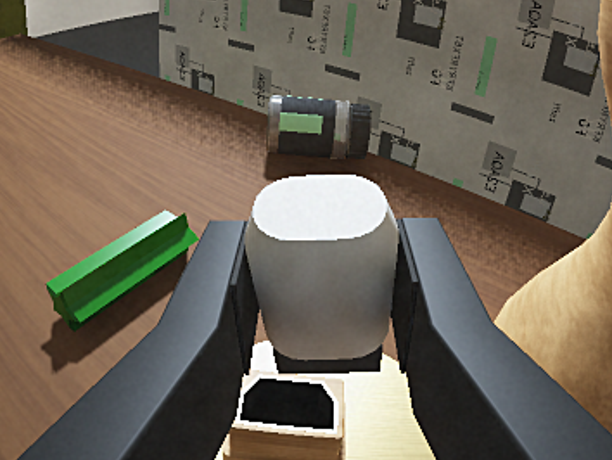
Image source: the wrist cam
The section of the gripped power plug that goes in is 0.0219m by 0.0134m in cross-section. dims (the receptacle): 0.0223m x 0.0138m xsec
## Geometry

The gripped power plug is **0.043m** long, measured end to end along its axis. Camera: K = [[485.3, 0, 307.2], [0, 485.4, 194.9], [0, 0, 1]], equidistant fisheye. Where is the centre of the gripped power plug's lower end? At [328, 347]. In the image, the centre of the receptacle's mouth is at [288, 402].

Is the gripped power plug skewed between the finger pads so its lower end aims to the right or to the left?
Right
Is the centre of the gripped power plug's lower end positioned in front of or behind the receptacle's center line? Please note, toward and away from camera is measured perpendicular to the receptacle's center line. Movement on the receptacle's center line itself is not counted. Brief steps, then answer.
Lower end at [328, 347], receptacle at [288, 402]
Gap along the axis ≈ 18.3 mm
Pushed straight in, it lands at [320, 394]
Its miss has a component of 12.3 px away from the viewer
Scale that way ≈ 3.24 px/mm
Offset = 12.3 / 3.24 = 3.8 mm
Answer: Behind
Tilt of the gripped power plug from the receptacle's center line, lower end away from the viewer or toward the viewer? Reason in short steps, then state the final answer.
Lower end at [328, 347]
30 mm back along its center line: [323, 260]
If it were straight, that would be at [347, 240]
The difference has a component of 19.2 px toward the viewer
At about 3.36 px/mm, that's 19.2 / 3.36 = 5.7 mm
Its rear end leans asin(5.7 / 30) = 11° that way, so its lower end points away from the viewer
Answer: Away
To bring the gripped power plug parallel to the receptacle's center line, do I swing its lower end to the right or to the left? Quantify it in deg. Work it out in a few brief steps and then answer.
Lower end at [328, 347]
30 mm back along its center line: [323, 260]
If it were straight, that would be at [347, 240]
The difference has a component of 21.8 px to the left
At about 5.57 px/mm, that's 21.8 / 5.57 = 3.9 mm
Its rear end leans asin(3.9 / 30) = 7° that way, so its lower end points to the right
Answer: Left, 7°
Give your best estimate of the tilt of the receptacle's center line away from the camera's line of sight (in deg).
34°
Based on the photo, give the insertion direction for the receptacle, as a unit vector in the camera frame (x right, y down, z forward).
[-0.09, 0.85, 0.52]
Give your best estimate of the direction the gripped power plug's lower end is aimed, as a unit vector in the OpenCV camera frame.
[0.07, 0.75, 0.66]
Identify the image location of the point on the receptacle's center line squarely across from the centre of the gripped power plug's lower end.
[293, 356]
